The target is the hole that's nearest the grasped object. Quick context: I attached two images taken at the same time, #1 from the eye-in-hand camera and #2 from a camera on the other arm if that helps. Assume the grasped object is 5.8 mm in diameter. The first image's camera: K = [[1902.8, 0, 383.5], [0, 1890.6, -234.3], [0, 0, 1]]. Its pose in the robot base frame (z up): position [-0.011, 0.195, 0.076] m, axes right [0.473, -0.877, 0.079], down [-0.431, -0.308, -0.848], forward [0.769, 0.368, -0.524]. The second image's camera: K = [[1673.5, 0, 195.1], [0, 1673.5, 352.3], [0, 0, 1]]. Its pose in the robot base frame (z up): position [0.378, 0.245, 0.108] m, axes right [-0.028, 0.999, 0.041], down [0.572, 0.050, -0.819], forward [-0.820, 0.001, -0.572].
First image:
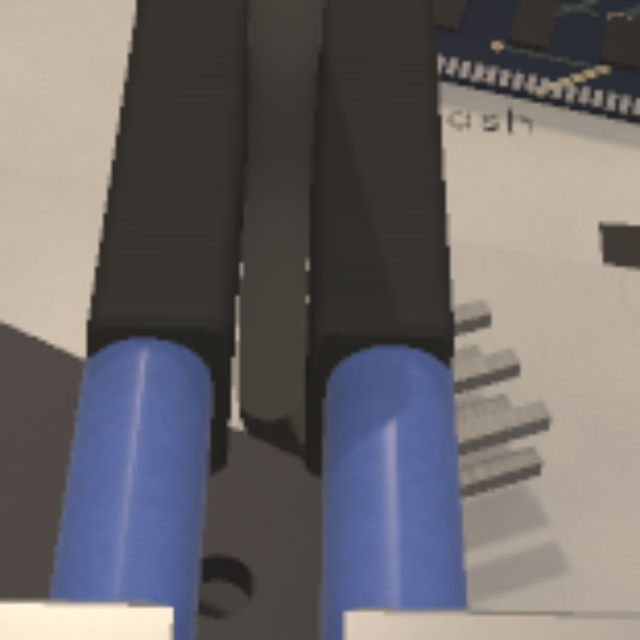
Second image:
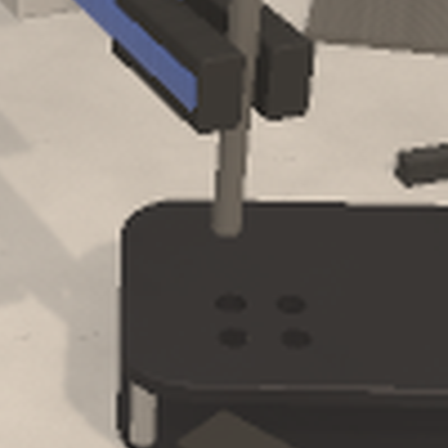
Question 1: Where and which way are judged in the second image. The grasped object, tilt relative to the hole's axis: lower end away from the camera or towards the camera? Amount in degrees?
0°
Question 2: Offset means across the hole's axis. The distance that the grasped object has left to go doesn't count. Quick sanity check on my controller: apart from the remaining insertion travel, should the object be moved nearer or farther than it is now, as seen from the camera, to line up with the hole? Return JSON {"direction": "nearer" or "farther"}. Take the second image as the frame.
{"direction": "farther"}
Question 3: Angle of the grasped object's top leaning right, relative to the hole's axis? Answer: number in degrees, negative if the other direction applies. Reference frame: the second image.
+1
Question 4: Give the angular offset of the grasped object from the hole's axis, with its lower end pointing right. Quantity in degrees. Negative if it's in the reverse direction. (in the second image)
-1
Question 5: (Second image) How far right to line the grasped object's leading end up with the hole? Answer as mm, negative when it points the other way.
+2.9
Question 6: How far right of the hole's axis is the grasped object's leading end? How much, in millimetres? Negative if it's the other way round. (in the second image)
-2.9
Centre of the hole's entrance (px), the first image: (218, 586)
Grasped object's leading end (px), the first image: (268, 394)
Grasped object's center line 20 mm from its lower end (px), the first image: (276, 232)
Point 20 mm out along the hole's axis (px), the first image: (225, 451)
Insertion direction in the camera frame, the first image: [-0.08, 0.85, 0.52]
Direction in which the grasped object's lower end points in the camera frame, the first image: [-0.06, 0.86, 0.51]
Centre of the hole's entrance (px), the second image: (233, 337)
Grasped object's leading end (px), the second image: (226, 228)
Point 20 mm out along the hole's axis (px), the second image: (238, 255)
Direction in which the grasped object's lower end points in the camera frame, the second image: [-0.06, 0.81, 0.58]
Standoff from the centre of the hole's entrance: 27.5 mm
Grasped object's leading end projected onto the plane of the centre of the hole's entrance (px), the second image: (219, 342)
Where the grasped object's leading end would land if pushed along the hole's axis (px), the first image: (255, 583)
